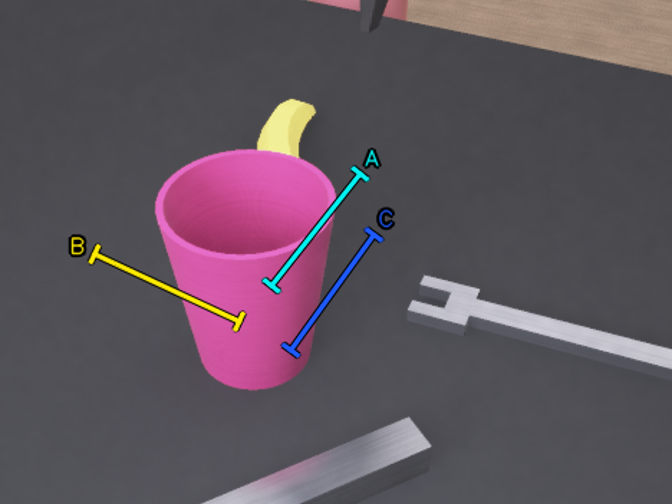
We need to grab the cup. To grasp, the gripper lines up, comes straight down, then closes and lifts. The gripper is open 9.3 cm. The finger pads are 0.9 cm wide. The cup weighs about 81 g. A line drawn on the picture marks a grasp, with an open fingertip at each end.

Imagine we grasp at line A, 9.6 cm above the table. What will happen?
It slips out as the fingers close.
